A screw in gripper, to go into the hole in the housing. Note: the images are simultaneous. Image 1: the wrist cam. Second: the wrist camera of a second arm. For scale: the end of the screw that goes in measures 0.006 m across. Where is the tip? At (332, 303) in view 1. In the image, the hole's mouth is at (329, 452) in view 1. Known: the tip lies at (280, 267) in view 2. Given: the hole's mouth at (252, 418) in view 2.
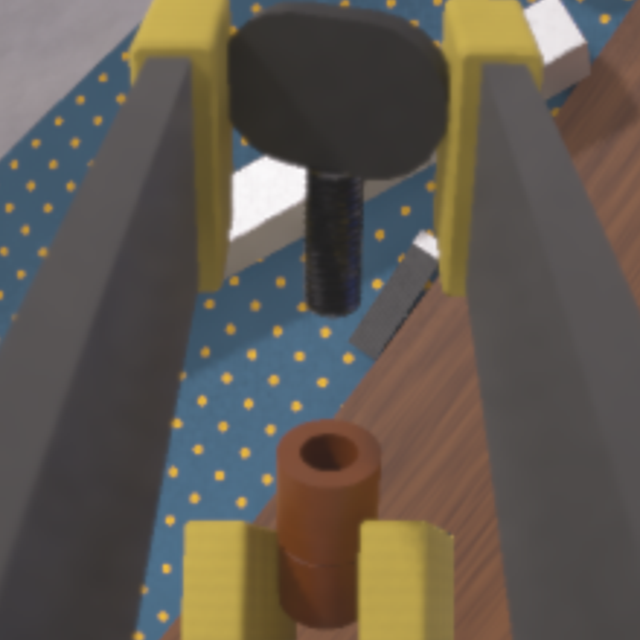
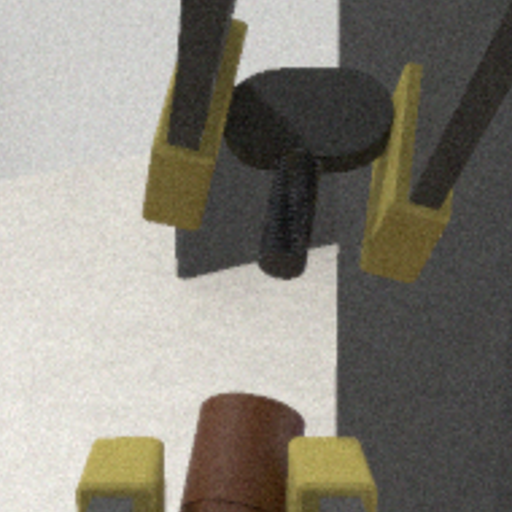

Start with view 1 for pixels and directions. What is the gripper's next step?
It's lined up and straight, so guide it straight in.
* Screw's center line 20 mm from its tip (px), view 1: (335, 126)
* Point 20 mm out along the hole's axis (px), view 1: (332, 304)
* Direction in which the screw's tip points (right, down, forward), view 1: [0.00, 0.90, 0.44]
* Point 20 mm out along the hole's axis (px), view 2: (280, 268)
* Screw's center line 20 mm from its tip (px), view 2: (303, 140)
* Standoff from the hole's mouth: 2.02 cm
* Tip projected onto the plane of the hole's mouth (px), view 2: (252, 417)
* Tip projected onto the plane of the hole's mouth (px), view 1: (329, 452)
